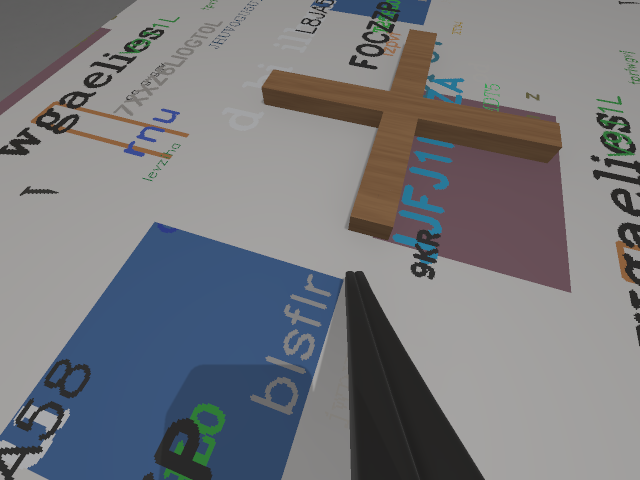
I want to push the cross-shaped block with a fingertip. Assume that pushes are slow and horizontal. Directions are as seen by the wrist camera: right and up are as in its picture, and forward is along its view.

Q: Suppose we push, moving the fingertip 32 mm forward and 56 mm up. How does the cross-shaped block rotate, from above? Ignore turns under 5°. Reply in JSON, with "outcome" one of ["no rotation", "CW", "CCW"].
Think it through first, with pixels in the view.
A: The push goes from (353, 280) to (346, 160).
In the view, it goes mostly up.
The center of mass is at (401, 113).
The push's line passes left of the center of mass.
Pushing up, left of the center of mass, turns it clockwise.
Answer: {"outcome": "CW"}
